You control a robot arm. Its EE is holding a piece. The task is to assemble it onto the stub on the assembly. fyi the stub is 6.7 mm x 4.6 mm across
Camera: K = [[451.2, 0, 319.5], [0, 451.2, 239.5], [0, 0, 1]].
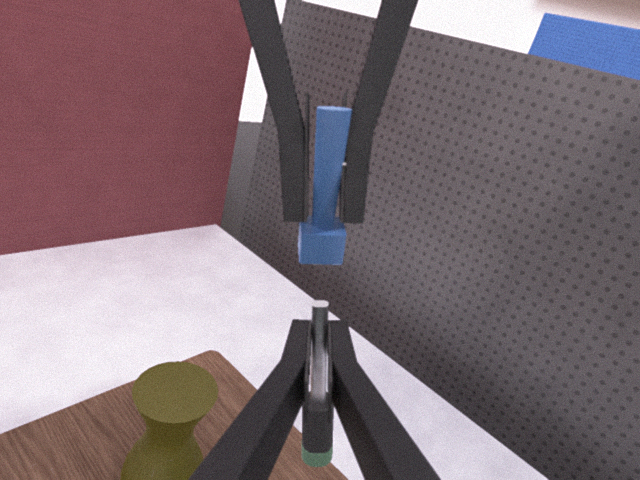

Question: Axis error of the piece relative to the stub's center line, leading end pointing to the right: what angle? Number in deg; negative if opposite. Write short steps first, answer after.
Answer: Leading end at (319, 254)
50 mm back along its center line: (333, 116)
If it were straight, that would be at (322, 112)
The difference has a component of 11.2 px to the right
At about 3.27 px/mm, that's 11.2 / 3.27 = 3.4 mm
Its rear end leans asin(3.4 / 50) = 4° that way, so its leading end points to the left
Answer: -4

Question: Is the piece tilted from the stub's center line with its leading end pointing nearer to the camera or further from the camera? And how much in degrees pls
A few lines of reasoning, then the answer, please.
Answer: Leading end at (319, 254)
50 mm back along its center line: (333, 116)
If it were straight, that would be at (322, 112)
The difference has a component of 3.1 px nearer to the camera
At about 0.62 px/mm, that's 3.1 / 0.62 = 5.0 mm
Its rear end leans asin(5.0 / 50) = 6° that way, so its leading end points further from the camera
Answer: further, 6 degrees

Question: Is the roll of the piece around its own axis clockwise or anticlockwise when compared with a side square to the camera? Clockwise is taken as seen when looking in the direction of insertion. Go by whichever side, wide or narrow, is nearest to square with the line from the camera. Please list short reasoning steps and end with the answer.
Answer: Across its leading end, its midline runs from (298, 253) to (340, 254)
Square to the camera, that would run from (298, 252) to (340, 256)
So it's rolled about 7° anticlockwise
Answer: anticlockwise

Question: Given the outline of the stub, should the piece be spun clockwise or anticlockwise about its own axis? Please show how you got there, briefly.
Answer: Across its leading end, its midline runs from (298, 253) to (340, 254)
Matched to the stub, that would run from (298, 252) to (340, 256)
So it's rolled about 5° anticlockwise
Answer: clockwise

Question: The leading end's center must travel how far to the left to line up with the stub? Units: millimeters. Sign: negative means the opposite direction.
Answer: -0.5
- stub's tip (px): (320, 303)
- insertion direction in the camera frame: [-0.02, 0.90, 0.44]
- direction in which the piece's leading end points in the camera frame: [-0.08, 0.85, 0.53]
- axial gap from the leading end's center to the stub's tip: 22.3 mm
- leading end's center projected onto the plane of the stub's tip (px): (318, 306)
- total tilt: 7 degrees
